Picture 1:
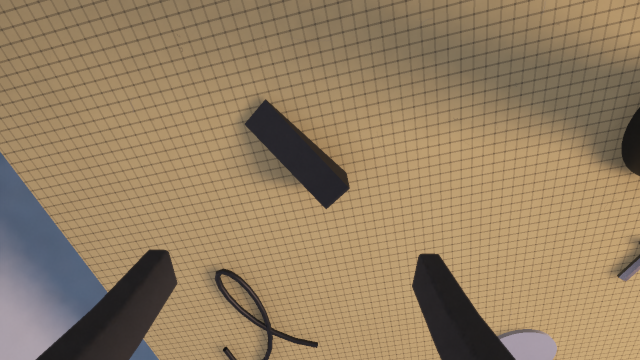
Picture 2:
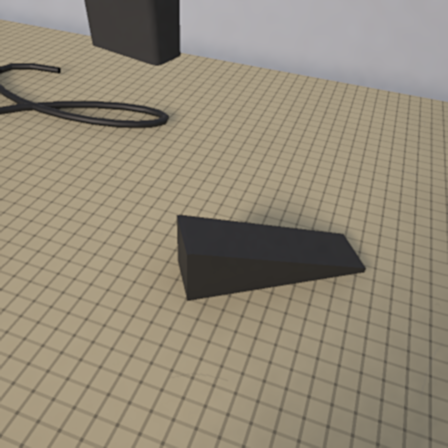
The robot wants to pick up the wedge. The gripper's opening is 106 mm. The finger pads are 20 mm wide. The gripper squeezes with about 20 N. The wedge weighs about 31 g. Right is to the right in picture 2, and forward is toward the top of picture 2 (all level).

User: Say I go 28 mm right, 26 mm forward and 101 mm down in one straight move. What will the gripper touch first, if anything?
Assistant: The wedge
